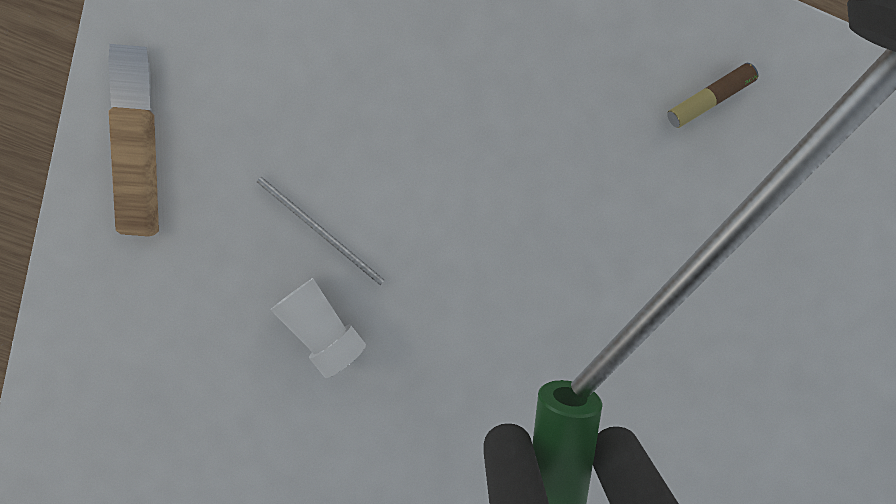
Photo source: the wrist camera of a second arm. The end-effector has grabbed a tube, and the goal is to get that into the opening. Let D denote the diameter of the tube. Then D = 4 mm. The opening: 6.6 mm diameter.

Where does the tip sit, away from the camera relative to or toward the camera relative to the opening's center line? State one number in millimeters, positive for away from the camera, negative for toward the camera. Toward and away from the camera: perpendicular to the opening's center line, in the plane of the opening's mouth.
+1.4
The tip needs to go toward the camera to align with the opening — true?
Yes
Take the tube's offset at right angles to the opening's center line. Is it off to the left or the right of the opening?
right
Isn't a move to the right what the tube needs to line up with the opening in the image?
No
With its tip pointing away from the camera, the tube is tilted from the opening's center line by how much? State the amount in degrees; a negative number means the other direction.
+9
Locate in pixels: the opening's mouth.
x=570, y=396
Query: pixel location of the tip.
x=579, y=389
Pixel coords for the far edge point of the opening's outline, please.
x=571, y=387
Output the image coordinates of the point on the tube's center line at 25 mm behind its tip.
x=664, y=302
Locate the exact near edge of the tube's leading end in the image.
x=578, y=396
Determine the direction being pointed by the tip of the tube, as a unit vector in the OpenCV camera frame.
[-0.43, 0.74, 0.51]
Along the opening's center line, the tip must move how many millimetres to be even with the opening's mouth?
1.1 mm
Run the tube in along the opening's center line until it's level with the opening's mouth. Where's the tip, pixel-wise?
x=579, y=394
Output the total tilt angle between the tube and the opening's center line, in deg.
29
